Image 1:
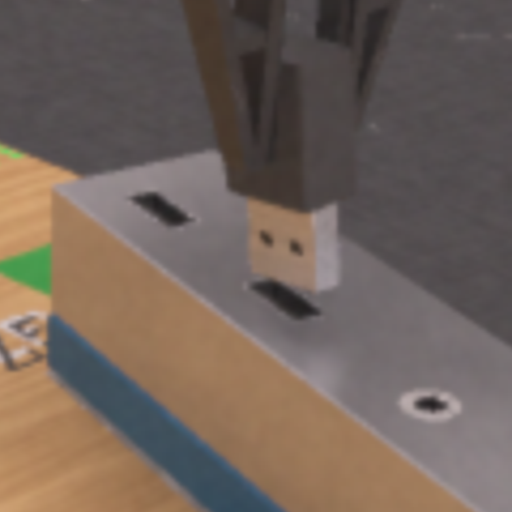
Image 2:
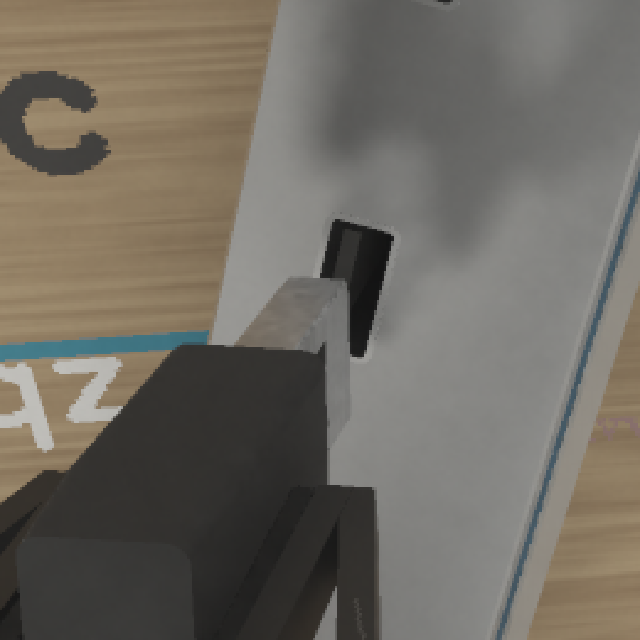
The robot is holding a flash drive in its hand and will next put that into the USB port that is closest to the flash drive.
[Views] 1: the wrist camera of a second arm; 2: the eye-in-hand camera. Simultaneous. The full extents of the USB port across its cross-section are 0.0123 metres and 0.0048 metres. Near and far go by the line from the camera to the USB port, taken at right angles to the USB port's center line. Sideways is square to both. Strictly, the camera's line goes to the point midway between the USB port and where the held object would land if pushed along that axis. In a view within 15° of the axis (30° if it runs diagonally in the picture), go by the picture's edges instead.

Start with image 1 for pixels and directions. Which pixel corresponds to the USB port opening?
[284, 299]
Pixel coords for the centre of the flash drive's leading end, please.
[294, 278]
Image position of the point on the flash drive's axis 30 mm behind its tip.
[286, 59]
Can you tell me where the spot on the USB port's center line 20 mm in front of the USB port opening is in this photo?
[290, 160]
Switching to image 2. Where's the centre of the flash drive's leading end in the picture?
[320, 346]
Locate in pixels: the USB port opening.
[349, 289]
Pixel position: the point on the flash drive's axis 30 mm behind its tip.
[123, 625]
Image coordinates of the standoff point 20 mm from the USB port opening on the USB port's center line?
[242, 466]
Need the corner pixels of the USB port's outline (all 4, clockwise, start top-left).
[333, 217], [394, 234], [364, 359], [304, 343]
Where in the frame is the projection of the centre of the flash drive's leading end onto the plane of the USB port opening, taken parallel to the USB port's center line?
[340, 313]
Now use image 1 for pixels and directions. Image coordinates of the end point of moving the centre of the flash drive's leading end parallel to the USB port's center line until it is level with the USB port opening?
[293, 306]
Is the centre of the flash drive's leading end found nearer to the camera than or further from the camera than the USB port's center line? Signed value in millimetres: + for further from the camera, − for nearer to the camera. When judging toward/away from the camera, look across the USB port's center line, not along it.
-2.2
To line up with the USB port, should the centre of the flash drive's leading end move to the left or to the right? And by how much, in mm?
Left, 1.2 mm
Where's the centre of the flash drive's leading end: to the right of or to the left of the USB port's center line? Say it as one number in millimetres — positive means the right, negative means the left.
1.2
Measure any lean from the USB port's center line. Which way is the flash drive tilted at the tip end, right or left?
Right
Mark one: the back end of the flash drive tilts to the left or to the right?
left
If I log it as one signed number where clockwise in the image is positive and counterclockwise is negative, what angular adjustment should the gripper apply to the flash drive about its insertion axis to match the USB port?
14°
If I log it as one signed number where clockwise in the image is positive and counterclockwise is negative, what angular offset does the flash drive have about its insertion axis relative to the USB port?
-14°
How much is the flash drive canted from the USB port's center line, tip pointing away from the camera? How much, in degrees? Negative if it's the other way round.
-4
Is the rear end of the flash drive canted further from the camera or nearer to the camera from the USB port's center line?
Further
